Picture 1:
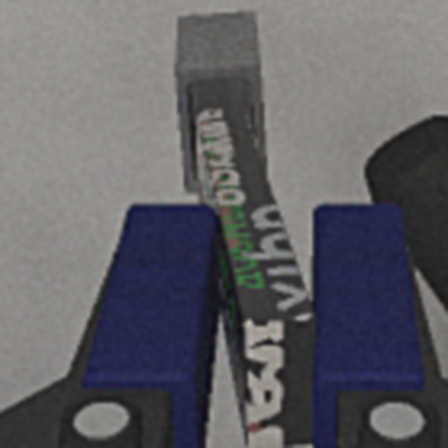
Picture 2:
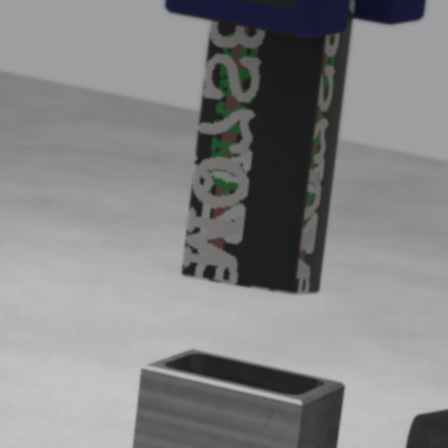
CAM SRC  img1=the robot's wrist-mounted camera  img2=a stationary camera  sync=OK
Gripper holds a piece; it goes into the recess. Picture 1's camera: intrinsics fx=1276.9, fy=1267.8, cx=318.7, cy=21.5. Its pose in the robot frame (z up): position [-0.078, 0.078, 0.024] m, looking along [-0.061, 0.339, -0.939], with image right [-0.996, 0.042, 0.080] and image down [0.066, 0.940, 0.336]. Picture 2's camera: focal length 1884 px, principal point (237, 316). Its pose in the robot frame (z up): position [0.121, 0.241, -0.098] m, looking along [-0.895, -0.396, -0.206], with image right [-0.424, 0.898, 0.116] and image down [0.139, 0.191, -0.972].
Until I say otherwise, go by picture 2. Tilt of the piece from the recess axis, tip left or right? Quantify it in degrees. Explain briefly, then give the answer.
Tip at (249, 284)
20 mm back along its center line: (270, 111)
If it were straight, that would be at (270, 112)
The difference has a component of 0.1 px left
At about 8.82 px/mm, that's 0.1 / 8.82 = 0.0 mm
Its rear end leans asin(0.0 / 20) = 0° that way
So: 0 deg

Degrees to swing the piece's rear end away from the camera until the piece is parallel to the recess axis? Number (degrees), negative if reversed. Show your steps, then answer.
If it were straight, the piece would be seen about 79° from end-on
It's seen about 85° from end-on
Its rear end leans 85 - 79 = 6° farther from the camera, so its tip points closer to the camera
So: -6

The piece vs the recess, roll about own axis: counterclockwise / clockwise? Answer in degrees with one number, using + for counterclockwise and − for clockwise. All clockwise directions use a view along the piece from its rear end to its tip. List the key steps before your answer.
Across its tip, its midline runs from (193, 275) to (307, 294)
Matched to the recess, that would run from (192, 275) to (309, 294)
So it's rolled about 3° clockwise
So: -3
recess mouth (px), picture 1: (222, 131)
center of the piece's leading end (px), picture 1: (221, 158)
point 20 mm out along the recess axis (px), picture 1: (223, 193)
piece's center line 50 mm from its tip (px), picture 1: (270, 344)
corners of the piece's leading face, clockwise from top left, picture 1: (195, 111), (246, 108), (247, 204), (198, 208)
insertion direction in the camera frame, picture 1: [-0.08, -0.34, 0.94]
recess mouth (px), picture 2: (244, 373)
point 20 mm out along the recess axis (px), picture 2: (264, 204)
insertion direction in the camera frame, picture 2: [-0.12, 0.97, 0.21]
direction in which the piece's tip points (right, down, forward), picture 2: [-0.12, 0.99, 0.10]
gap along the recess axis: 10.5 mm
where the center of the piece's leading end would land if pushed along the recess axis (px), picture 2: (239, 372)
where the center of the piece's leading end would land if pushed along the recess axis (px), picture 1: (221, 127)
